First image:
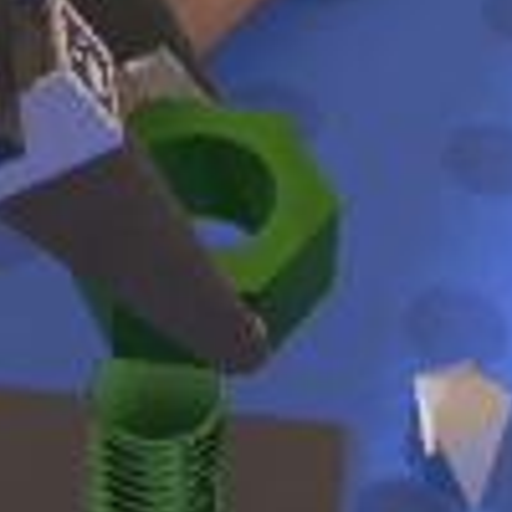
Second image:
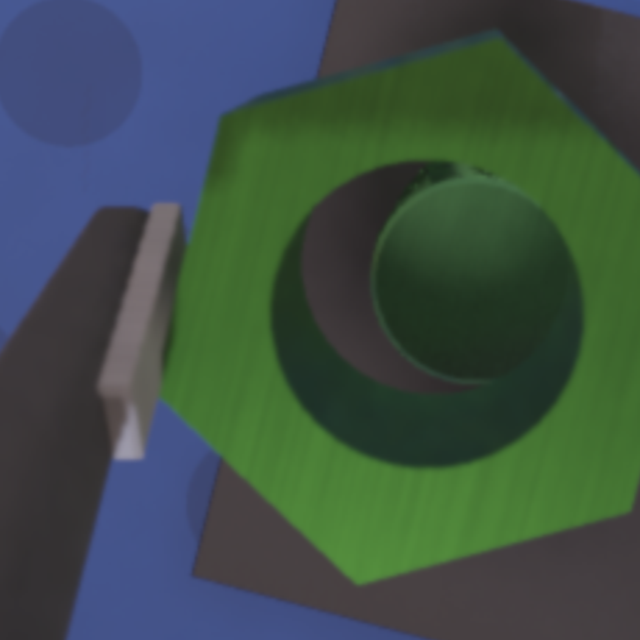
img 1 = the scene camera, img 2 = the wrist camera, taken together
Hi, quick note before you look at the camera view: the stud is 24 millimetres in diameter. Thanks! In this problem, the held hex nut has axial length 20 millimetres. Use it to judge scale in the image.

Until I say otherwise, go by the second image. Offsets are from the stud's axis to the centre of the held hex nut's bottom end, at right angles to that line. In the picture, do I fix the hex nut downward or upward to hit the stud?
Fix it downward in the picture.

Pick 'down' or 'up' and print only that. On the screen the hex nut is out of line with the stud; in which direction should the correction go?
down

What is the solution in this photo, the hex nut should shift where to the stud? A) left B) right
B

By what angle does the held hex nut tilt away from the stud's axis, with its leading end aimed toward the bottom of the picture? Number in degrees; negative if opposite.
-1.0
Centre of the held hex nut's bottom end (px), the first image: [197, 273]
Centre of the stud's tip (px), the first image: [156, 388]
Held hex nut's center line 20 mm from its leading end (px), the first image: [200, 192]
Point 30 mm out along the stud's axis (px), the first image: [160, 269]
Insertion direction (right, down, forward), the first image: [-0.02, 0.75, 0.66]
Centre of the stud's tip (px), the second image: [474, 282]
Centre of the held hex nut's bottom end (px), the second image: [435, 263]
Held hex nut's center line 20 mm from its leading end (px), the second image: [427, 314]
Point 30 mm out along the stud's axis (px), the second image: [463, 347]
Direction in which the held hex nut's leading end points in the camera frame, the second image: [0.00, -0.08, 1.00]
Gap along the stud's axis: 25 mm
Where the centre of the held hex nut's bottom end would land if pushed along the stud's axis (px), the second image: [449, 222]
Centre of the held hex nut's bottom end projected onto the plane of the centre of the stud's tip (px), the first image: [192, 372]

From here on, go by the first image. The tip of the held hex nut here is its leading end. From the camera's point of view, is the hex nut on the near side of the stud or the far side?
The far side.

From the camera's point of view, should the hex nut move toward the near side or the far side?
Toward the near side.
